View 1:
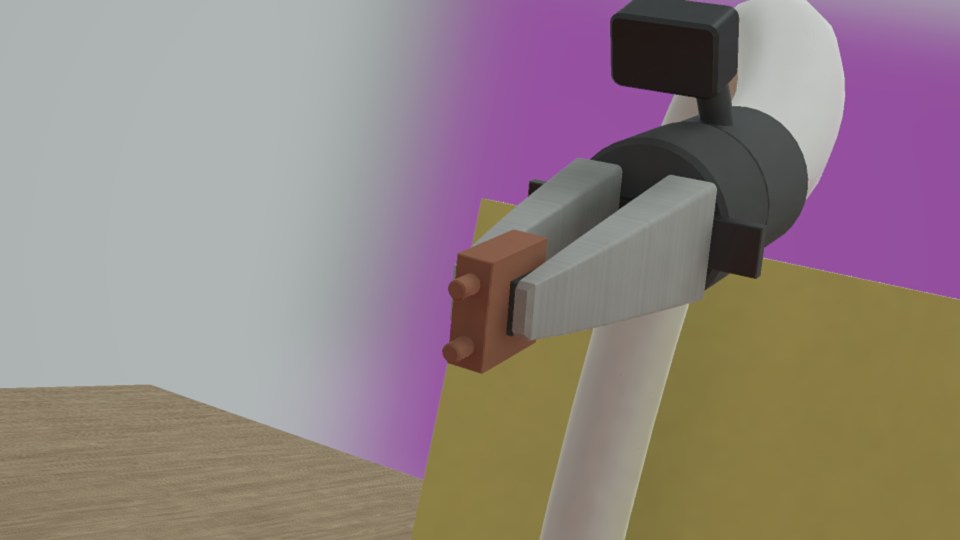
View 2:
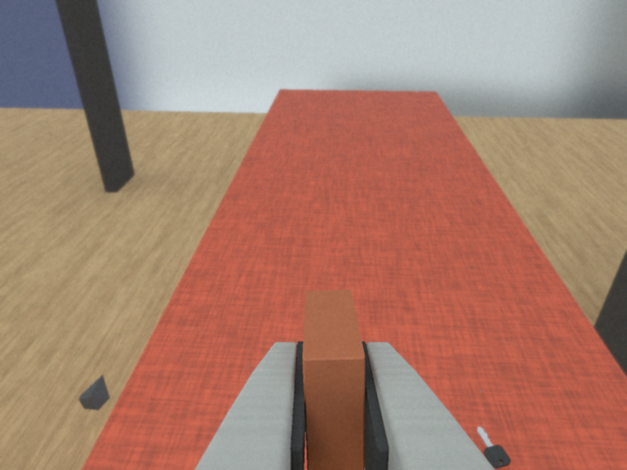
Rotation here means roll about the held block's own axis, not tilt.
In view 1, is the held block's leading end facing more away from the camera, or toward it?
Toward

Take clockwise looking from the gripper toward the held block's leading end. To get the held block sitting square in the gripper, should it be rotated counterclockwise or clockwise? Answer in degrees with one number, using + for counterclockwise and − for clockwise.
-2

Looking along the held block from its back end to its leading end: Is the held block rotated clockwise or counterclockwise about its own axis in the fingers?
Counterclockwise

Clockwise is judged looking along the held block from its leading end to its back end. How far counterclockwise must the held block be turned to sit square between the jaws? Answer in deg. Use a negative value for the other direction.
+2

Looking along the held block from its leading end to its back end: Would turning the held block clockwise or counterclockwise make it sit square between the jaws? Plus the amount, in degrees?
2° counterclockwise

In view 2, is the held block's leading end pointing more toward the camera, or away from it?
Away
